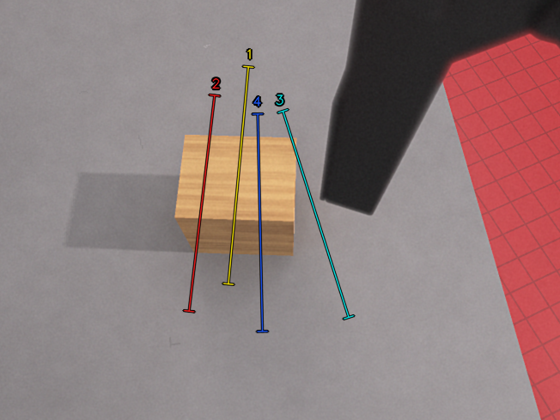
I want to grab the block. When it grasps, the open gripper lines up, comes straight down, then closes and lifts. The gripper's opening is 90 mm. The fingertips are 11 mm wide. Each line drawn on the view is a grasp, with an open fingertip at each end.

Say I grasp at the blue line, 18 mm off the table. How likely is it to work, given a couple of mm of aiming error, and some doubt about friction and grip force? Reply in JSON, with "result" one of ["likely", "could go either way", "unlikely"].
{"result": "likely"}
